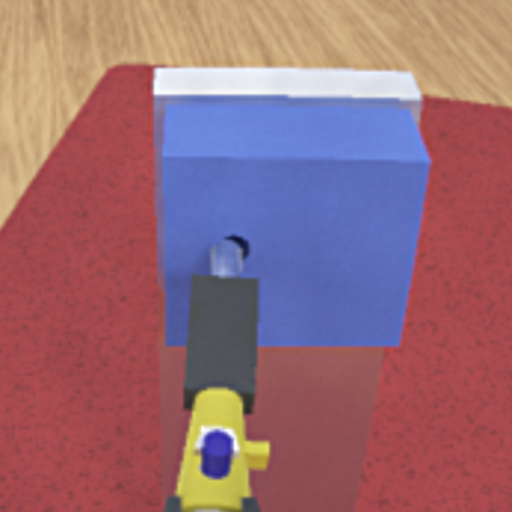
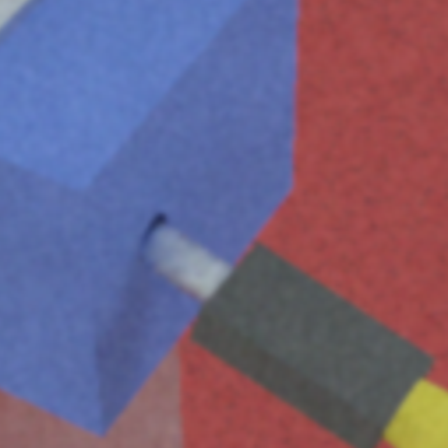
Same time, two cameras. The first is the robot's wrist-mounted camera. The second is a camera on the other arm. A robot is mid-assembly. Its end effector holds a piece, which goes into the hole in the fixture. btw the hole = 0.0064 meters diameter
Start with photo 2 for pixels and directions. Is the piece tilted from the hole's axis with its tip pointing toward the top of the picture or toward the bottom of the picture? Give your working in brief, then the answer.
Tip at (151, 241)
30 mm back along its center line: (365, 383)
If it were straight, that would be at (381, 341)
The difference has a component of 46.1 px toward the bottom of the picture
At about 8.87 px/mm, that's 46.1 / 8.87 = 5.2 mm
Its rear end leans asin(5.2 / 30) = 10° that way, so its tip points toward the top of the picture
=> up

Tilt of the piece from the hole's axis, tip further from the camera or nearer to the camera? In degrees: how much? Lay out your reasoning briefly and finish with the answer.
If it were straight, the piece would be seen about 69° from end-on
It's seen about 77° from end-on
Its rear end leans 77 - 69 = 8° further from the camera, so its tip points nearer to the camera
=> nearer, 8 deg

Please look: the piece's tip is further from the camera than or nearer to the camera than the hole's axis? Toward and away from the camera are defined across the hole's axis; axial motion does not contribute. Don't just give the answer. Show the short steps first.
Photo 2: tip at (151, 241), hole at (152, 237)
Photo 1: tip at (226, 247), hole at (233, 249)
Let g be the gap along the axis, d the offset away from photo 2's camera, and s the offset downward in photo 2
s ≈ 0.6 mm
In photo 2 it looks 0.0 mm out along the axis: 0.93 g + 0.36 d = 0.0
In photo 1 it looks -1.3 mm across the axis (right is positive): 0.54 d - 0.84 s = -1.3
Solving: g = 0.6 mm, d = -1.5 mm
=> nearer
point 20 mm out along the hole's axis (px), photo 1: (237, 315)
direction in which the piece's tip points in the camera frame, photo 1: [0.08, -0.79, 0.61]
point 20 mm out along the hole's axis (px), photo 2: (303, 302)
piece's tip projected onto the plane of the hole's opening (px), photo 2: (146, 239)
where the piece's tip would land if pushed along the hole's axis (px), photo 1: (226, 245)
